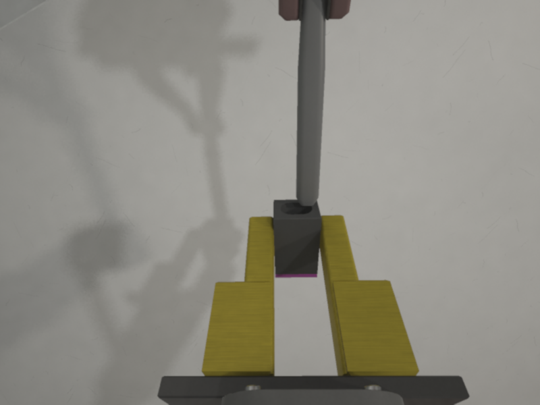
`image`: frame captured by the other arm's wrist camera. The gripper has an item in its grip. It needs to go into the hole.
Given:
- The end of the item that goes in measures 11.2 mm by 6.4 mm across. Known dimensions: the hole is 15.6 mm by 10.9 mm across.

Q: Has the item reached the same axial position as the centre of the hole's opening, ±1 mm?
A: Yes
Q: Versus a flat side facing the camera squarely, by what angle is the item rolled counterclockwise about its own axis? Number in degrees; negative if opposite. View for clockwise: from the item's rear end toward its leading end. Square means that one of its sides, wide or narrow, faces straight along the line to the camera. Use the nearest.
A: 7
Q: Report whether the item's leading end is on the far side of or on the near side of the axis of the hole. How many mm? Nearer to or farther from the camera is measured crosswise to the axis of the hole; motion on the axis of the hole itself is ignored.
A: Far side, 3 mm
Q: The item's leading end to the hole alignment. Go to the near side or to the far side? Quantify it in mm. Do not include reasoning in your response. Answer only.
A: Near side, 3 mm
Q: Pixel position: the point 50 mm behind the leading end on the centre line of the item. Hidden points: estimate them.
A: (310, 97)
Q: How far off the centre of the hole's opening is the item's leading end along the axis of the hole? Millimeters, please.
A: 1 mm
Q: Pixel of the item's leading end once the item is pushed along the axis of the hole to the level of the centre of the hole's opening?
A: (307, 205)
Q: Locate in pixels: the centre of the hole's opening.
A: (296, 208)
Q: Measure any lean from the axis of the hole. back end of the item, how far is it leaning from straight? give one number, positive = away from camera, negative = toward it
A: +7°
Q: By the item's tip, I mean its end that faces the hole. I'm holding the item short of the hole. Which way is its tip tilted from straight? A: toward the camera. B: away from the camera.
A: A
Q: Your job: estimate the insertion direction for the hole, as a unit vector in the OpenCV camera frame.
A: [0.03, 0.85, 0.52]
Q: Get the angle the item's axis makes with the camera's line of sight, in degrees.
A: 65 deg
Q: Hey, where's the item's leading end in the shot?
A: (307, 204)
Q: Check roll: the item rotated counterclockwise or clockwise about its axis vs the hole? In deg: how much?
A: 0 deg
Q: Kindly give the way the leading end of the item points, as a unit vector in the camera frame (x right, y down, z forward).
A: [0.03, 0.91, 0.42]
